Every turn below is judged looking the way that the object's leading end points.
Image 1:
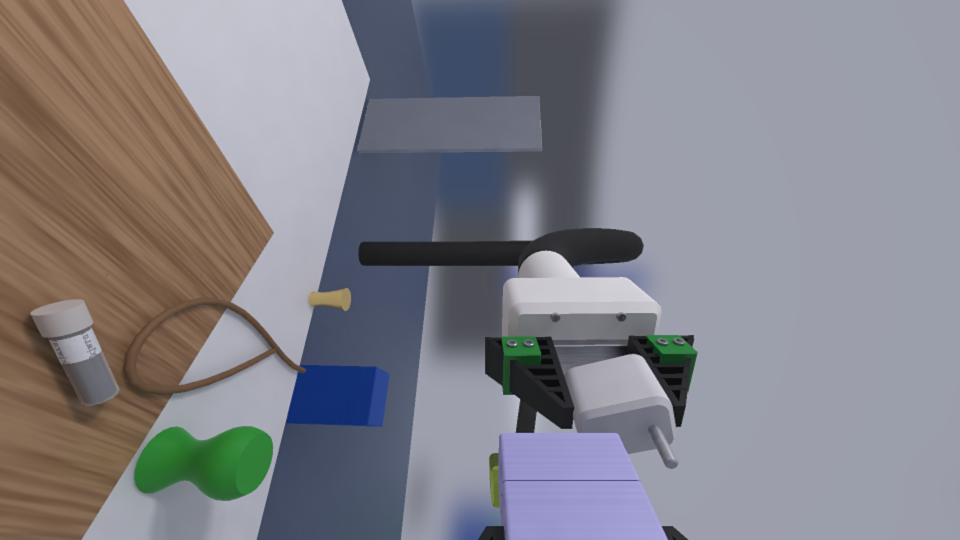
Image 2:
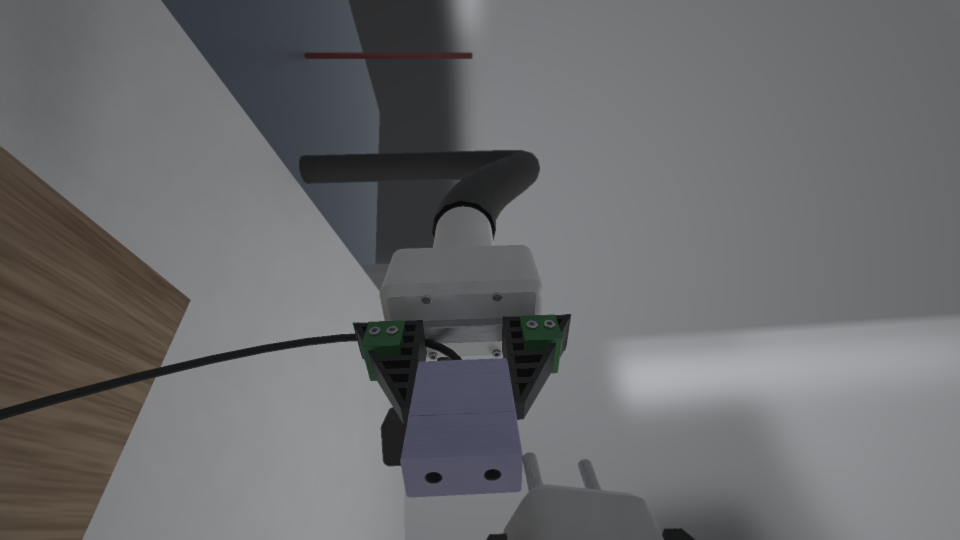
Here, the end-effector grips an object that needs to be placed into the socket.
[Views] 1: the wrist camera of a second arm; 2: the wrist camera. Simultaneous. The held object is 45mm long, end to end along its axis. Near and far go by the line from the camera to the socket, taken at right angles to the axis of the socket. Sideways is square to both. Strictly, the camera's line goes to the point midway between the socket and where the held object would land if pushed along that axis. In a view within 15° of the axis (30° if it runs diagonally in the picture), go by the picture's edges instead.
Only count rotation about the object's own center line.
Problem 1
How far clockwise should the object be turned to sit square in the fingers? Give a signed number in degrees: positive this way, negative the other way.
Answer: -18.5

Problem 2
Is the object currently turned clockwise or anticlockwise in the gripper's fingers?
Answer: Clockwise
